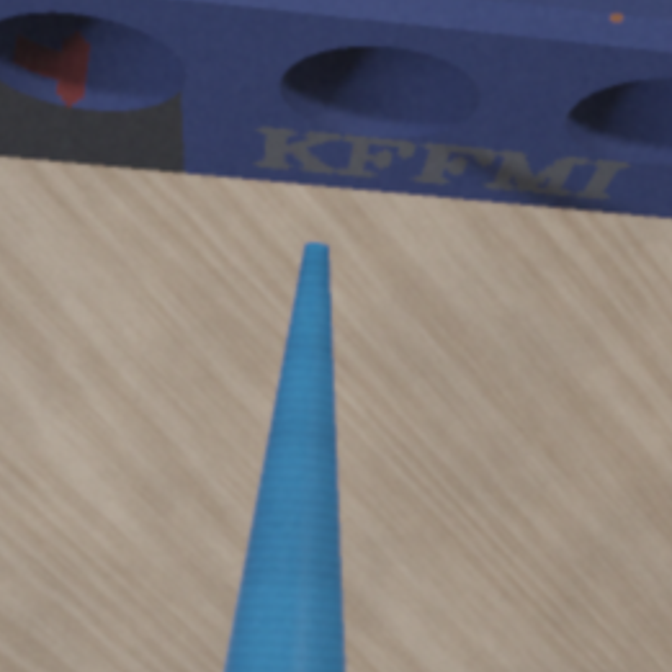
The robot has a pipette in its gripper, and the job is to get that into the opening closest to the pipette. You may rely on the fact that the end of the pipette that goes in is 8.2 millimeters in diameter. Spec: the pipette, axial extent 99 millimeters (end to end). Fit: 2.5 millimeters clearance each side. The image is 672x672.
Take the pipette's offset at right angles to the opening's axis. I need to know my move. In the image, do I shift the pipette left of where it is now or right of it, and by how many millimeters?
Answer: Right of it, 3.5 mm
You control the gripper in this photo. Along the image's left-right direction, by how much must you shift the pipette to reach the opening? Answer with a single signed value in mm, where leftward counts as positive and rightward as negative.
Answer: -3.5 mm
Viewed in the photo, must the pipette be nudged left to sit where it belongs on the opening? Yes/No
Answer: No
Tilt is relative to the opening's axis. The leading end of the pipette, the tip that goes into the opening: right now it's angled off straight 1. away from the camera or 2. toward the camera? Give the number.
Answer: 2
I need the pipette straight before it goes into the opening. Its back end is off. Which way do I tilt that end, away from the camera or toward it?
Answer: Toward the camera.
